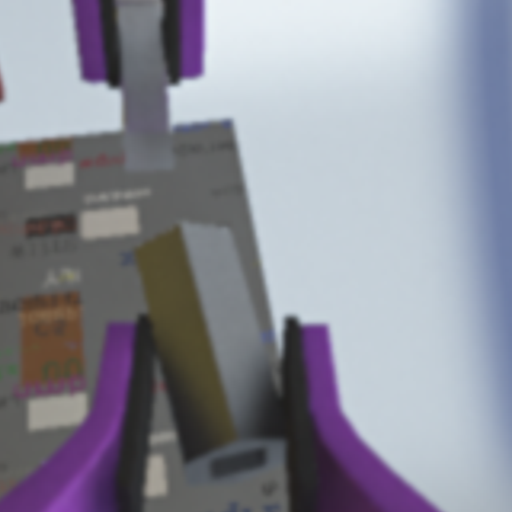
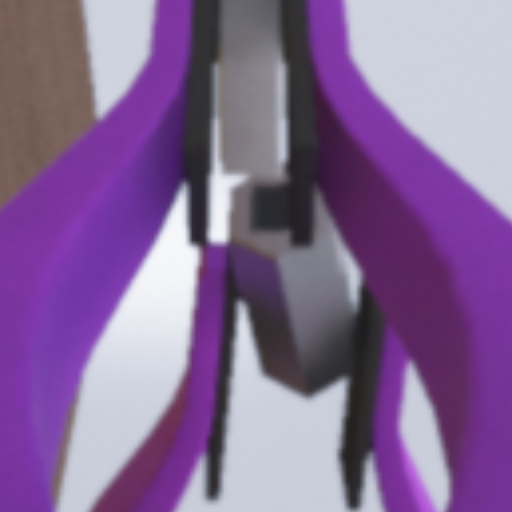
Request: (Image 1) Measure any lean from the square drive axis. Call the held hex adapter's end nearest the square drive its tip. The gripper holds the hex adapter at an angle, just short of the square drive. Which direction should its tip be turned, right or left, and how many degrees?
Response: Right, 8 degrees

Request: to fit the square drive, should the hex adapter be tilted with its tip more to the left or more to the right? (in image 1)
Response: right

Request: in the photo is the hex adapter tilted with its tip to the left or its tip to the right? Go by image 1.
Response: left

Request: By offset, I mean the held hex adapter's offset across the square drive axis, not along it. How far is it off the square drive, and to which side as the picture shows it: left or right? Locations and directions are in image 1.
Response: 3 mm to the right

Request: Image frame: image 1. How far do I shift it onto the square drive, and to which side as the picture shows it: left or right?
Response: 3 mm to the left

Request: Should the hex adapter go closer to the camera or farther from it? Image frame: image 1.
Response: Closer

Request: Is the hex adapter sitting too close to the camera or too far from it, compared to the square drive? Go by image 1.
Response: Too far

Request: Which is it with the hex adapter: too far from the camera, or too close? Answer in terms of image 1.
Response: Too far from the camera, 6 mm.

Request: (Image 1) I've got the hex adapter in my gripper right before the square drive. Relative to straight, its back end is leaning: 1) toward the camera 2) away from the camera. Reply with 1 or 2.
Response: 2

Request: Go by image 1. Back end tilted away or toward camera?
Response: away

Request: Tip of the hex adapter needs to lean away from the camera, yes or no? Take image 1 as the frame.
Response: Yes
